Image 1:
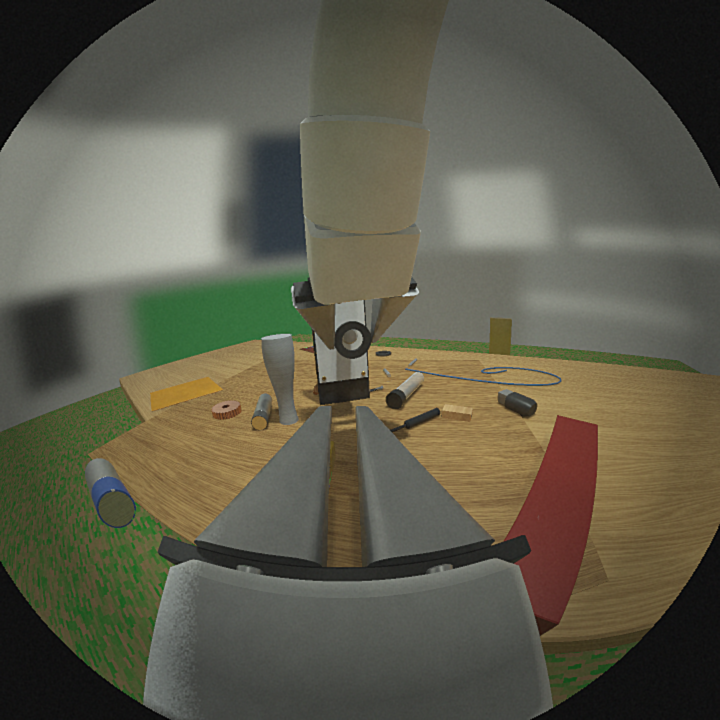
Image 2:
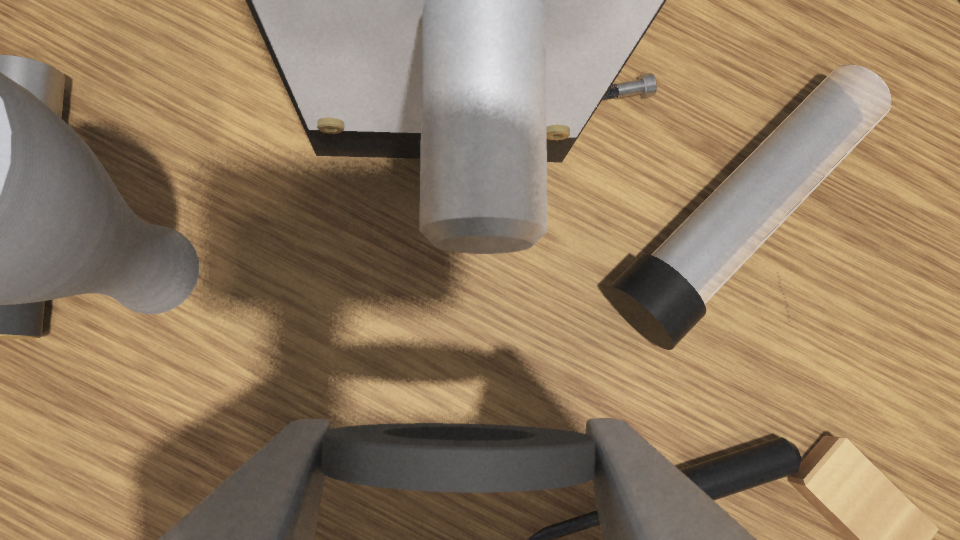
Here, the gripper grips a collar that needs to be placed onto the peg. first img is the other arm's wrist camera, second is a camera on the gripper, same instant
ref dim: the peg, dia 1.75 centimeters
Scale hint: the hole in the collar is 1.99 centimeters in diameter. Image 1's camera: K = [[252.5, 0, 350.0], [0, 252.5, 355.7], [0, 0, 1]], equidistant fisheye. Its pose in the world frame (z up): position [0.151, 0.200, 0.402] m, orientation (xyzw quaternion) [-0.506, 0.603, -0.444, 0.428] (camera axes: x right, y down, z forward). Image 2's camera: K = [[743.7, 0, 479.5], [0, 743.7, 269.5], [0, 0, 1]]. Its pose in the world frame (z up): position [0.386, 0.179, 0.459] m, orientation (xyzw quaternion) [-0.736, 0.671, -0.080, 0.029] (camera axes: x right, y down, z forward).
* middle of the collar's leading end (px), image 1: (352,339)
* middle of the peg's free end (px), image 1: (349,336)
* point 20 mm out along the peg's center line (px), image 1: (354,339)
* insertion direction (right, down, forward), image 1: [-0.20, -0.22, 0.95]
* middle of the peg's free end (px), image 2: (483,245)
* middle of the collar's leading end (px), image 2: (459,433)
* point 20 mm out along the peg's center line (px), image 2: (483,393)
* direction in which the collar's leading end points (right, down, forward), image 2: [0.02, -0.99, 0.13]
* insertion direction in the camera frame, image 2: [0.00, -0.99, 0.15]
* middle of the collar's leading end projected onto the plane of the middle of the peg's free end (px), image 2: (460,243)
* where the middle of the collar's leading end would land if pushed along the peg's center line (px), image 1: (346,335)
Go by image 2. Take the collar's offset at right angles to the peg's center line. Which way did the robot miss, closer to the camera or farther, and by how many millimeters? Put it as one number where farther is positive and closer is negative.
-1.2 mm
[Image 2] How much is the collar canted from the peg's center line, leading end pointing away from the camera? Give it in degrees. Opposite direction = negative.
-1
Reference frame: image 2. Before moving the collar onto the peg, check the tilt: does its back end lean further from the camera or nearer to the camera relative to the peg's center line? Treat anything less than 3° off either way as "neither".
neither
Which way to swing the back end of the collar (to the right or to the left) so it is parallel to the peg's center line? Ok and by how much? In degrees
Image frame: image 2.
right, 1°
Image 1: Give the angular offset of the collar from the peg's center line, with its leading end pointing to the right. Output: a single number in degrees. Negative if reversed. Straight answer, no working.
1
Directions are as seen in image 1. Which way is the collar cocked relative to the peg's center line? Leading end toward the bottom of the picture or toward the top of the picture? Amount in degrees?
up, 1°
